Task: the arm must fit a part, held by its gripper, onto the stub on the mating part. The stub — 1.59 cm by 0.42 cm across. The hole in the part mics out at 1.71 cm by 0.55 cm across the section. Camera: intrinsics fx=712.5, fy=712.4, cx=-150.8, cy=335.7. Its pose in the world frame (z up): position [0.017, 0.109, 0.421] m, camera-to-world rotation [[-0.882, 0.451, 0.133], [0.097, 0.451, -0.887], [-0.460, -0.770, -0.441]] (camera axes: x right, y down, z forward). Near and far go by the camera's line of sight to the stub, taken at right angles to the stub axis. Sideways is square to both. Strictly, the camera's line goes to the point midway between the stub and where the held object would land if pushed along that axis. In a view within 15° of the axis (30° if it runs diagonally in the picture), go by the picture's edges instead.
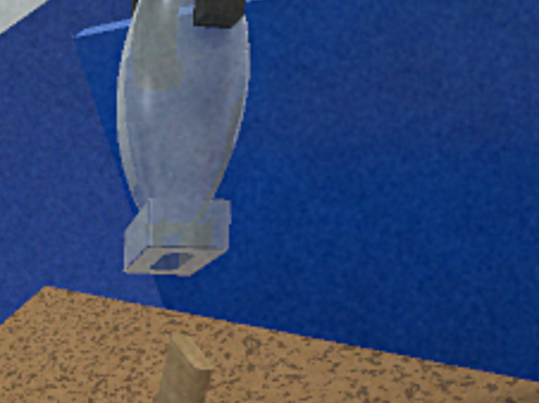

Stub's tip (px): (191, 350)
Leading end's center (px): (170, 262)
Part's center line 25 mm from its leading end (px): (176, 137)
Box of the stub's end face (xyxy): [170, 333, 213, 369]
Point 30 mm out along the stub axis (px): (225, 209)
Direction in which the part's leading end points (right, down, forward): [-0.08, 0.99, -0.08]
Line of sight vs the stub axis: 65°
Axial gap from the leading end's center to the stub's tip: 19.4 mm
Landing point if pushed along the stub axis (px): (151, 350)
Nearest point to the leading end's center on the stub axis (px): (213, 262)
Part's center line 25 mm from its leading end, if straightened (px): (199, 130)
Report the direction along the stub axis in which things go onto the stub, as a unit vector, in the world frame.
[0.46, 0.00, -0.89]
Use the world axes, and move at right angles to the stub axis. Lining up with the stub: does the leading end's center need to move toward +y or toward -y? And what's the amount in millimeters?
0.9 mm +y
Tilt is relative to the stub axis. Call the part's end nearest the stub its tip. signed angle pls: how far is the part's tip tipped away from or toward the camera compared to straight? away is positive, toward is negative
-31°
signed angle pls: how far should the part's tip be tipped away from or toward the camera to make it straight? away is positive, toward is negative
+31°
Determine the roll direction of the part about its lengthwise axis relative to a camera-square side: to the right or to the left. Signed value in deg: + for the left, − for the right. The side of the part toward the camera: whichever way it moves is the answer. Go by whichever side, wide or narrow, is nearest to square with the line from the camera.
-12
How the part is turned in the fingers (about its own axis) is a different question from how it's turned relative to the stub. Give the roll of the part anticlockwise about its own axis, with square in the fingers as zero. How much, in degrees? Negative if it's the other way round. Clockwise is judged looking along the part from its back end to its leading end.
-12
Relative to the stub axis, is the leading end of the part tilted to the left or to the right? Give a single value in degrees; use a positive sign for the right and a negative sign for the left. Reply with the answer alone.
9
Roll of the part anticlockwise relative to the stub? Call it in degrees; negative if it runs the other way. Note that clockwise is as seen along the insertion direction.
-10
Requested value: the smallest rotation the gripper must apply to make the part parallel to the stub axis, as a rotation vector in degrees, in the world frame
[-27, 8, -14]
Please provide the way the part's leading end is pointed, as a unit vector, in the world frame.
[0.51, 0.51, -0.69]
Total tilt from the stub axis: 32°
